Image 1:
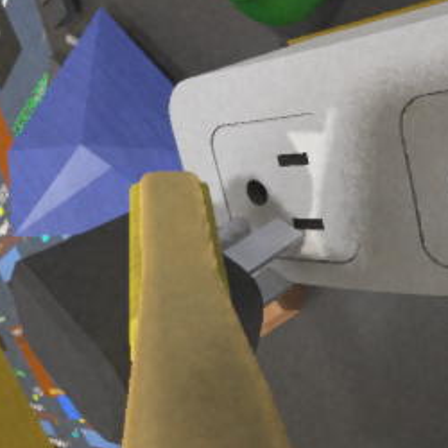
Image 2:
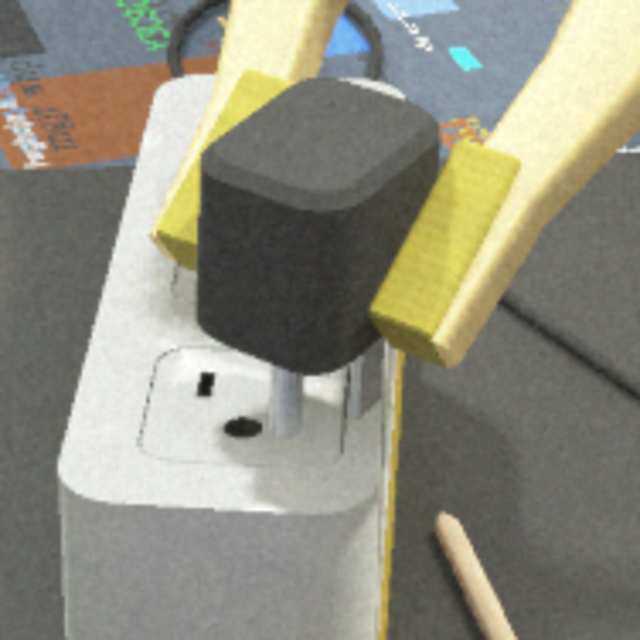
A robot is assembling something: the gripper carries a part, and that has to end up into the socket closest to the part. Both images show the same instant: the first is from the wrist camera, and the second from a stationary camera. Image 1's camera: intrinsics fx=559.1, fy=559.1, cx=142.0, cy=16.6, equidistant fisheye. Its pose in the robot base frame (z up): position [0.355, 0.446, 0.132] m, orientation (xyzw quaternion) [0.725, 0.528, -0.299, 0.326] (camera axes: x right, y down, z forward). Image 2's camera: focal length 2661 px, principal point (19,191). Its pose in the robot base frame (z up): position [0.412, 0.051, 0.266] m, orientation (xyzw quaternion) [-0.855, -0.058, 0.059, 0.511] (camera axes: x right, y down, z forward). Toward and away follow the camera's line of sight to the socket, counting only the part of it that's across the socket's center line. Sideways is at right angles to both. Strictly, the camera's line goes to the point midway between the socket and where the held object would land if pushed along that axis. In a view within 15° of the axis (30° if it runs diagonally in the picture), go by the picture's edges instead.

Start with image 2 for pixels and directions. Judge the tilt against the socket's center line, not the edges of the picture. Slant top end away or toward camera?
away
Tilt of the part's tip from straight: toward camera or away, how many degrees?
Away, 2.9°
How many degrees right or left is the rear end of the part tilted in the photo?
1.9° right.
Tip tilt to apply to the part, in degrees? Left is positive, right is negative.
-1.9°
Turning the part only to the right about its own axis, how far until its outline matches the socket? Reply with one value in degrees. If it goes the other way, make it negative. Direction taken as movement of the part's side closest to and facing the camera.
28.2
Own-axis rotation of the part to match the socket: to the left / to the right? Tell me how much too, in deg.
28.2° right
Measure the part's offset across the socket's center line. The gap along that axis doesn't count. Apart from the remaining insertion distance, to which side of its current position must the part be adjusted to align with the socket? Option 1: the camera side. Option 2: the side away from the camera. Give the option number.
2
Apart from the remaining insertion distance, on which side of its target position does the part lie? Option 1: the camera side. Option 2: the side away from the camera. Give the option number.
1
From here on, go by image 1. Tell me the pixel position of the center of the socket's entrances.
(279,192)
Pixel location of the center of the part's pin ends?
(266,239)
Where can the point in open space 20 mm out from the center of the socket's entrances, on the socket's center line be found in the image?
(203,236)
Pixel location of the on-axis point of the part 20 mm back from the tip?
(187,289)
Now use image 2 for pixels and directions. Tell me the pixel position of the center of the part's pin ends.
(307,411)
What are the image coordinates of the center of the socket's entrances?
(246,405)
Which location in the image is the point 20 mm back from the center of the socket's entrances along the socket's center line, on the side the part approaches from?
(246,286)
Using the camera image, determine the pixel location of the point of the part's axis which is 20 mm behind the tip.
(313,294)
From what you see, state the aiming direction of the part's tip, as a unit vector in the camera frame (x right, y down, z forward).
[0.01, 0.86, 0.52]
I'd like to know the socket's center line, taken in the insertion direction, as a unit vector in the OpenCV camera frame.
[0.04, 0.88, 0.47]
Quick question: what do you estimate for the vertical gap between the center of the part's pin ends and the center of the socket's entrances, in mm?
2
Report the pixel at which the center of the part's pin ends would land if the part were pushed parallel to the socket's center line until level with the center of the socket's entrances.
(307,424)
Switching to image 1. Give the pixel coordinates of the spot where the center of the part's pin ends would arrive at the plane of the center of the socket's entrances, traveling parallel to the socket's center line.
(273,235)
